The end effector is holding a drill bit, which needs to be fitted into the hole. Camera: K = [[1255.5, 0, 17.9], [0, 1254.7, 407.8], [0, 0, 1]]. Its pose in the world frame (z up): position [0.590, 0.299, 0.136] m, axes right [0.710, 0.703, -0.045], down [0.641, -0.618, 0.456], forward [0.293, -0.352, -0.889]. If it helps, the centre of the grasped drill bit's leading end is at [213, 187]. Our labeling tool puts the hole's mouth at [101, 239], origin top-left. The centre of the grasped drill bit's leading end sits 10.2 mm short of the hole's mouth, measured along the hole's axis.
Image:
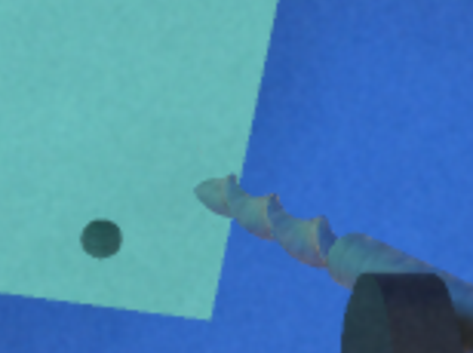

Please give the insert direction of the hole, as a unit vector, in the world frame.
[0.00, 0.00, -1.00]
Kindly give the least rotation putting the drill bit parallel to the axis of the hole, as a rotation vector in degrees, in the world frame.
[15, -4, 0]
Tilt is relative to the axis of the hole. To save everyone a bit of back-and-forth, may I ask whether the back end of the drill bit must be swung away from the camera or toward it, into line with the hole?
Away
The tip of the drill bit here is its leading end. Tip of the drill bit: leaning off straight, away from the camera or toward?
Away
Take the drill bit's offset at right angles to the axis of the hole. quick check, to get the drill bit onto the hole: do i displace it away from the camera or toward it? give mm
away from the camera, 6.5 mm
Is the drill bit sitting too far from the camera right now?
No
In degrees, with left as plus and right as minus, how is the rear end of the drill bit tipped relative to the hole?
-15°
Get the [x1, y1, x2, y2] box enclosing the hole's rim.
[80, 218, 122, 258]
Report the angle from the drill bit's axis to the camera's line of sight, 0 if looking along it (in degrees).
22 degrees
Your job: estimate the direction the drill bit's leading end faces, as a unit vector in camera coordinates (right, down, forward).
[-0.19, -0.33, 0.92]
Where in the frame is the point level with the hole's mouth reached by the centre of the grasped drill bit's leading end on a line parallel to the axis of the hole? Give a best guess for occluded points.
[204, 156]
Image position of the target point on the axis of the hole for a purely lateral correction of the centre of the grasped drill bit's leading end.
[103, 275]
